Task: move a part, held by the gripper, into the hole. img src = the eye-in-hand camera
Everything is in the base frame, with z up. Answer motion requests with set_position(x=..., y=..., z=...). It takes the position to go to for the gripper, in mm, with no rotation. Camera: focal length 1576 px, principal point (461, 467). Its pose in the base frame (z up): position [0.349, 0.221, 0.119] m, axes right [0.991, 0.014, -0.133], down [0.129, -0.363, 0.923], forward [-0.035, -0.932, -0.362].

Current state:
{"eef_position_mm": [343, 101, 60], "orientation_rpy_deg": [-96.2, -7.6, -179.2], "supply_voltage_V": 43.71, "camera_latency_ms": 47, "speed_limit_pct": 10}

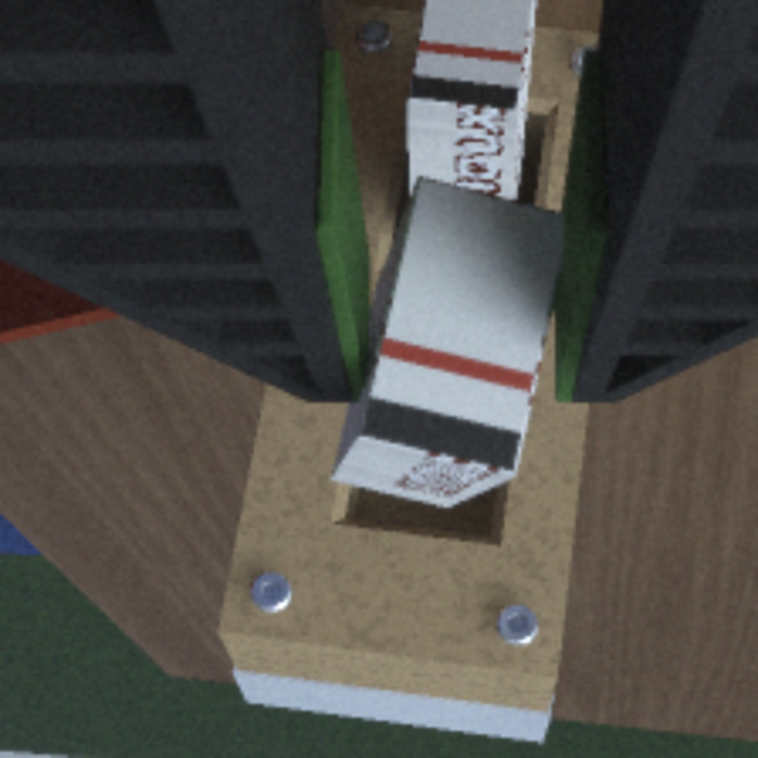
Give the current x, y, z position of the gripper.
[343, 101, 60]

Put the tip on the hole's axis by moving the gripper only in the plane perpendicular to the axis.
set_position(x=344, y=101, z=50)

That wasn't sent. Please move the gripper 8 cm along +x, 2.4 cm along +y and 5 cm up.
set_position(x=423, y=125, z=110)
